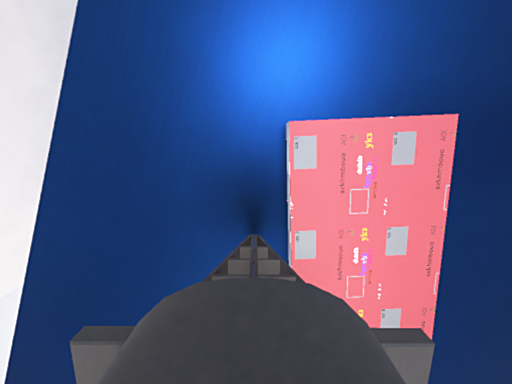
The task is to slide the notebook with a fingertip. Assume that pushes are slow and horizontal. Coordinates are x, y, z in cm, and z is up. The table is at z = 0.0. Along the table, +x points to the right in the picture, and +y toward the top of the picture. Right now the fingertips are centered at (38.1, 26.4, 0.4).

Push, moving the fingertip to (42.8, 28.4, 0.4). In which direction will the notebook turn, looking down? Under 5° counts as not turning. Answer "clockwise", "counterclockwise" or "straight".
clockwise

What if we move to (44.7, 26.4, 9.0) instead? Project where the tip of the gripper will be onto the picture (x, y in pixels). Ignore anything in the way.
(499, 365)

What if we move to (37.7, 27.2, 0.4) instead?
(248, 227)
